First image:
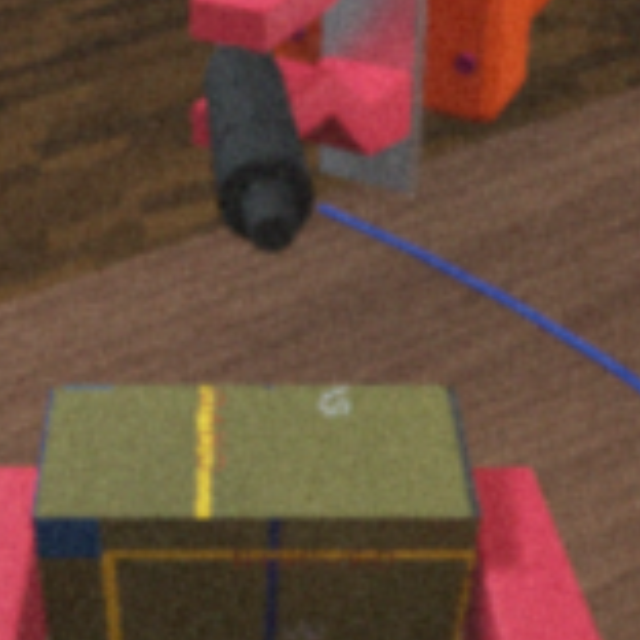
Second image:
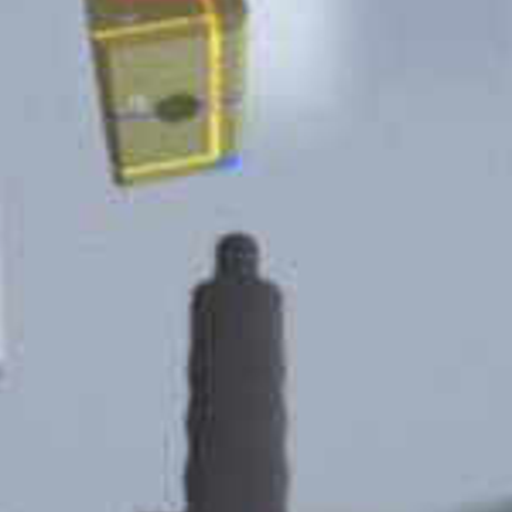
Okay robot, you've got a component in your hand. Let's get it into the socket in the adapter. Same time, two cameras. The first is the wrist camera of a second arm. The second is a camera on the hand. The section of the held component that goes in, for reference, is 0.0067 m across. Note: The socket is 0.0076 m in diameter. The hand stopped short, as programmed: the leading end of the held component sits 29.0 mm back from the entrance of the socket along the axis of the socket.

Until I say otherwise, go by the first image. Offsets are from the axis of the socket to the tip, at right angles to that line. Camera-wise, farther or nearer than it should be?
Nearer
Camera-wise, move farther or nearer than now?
Farther
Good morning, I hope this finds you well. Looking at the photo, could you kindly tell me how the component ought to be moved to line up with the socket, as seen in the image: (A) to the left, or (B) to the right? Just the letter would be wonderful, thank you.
A
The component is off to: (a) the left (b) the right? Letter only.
b
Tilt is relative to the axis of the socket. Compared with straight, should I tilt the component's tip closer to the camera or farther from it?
Farther from the camera.
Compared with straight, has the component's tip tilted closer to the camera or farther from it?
Closer to the camera.
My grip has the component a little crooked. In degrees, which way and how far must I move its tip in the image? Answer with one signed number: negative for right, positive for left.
4°
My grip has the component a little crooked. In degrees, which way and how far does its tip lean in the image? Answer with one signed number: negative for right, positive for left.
-4°
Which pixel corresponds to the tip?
(273, 234)
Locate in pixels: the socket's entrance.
(266, 449)
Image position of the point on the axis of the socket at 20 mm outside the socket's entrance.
(261, 307)
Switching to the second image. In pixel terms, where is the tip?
(236, 241)
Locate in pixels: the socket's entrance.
(177, 108)
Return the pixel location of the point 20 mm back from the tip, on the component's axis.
(236, 369)
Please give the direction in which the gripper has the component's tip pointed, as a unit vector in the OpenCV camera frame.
[0.00, -0.82, 0.58]
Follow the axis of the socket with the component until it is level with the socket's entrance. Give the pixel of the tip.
(197, 99)
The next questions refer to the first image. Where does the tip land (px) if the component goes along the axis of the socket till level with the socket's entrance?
(282, 428)
